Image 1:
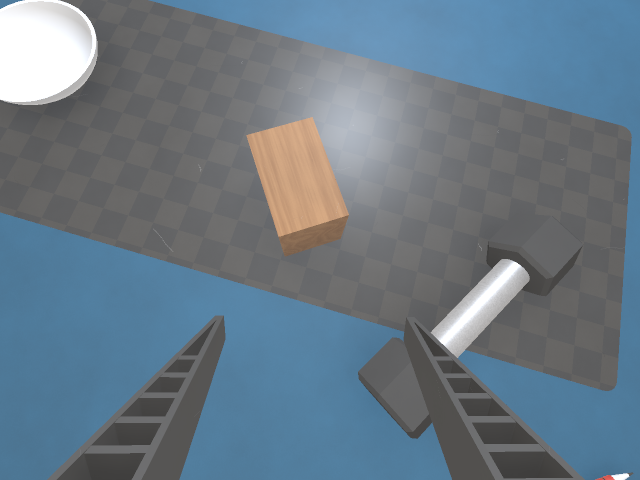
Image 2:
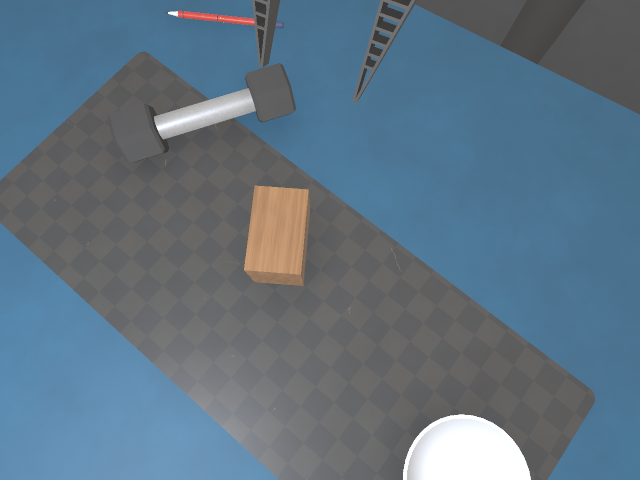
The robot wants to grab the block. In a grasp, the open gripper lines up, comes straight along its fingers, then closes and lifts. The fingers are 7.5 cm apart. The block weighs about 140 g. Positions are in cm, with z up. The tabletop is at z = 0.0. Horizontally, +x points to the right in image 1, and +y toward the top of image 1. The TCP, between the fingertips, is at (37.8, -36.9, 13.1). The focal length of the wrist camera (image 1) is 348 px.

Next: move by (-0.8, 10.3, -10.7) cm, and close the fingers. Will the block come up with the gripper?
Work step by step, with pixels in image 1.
Open fingertips: (255, 193) and (350, 195)
Their height above the table: 2.4 cm
Way in: clear.
The fingers overlap it by 5.1 cm from their tips.
Width at the pads: 6.2 cm
Once gripped, the pads press on it head-on.
Weight: about 140 g
Center of mass: (297, 191)
The pads can hold that.
Answer: Yes.
